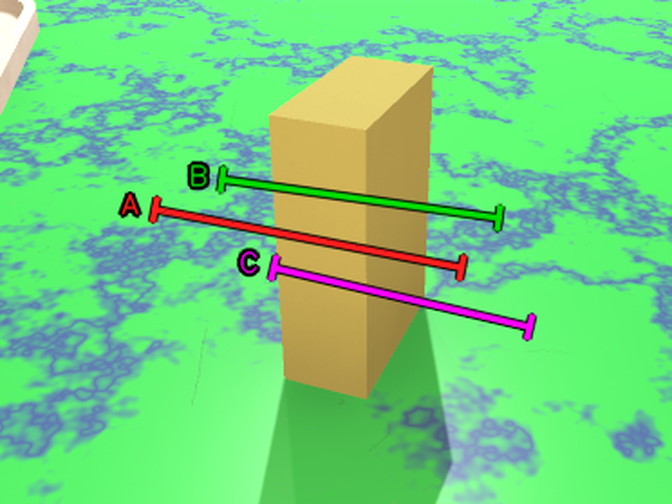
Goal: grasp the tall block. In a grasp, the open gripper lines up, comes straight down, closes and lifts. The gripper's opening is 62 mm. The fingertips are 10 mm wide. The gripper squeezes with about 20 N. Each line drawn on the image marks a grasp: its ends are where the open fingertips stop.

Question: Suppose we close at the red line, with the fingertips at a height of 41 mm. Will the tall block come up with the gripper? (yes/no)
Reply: no
